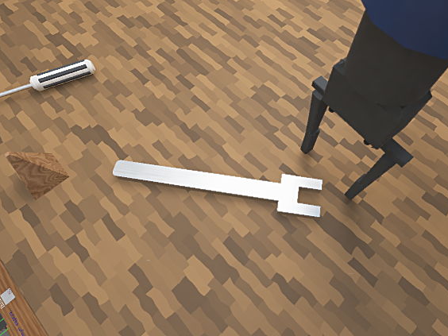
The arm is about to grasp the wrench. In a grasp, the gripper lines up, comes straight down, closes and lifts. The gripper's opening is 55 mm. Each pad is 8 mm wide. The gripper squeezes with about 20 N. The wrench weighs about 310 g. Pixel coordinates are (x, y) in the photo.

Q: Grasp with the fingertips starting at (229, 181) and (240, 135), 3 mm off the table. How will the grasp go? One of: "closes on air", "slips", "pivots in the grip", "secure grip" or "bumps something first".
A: bumps something first
